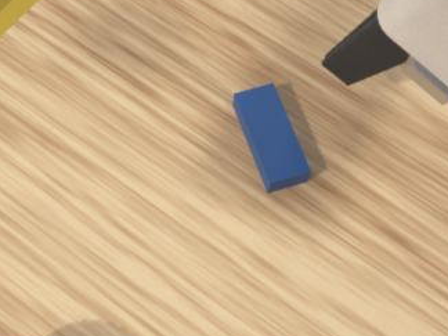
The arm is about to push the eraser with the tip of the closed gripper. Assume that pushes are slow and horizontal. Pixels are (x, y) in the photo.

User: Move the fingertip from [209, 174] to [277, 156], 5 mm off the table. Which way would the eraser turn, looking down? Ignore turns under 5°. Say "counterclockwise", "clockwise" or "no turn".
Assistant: counterclockwise
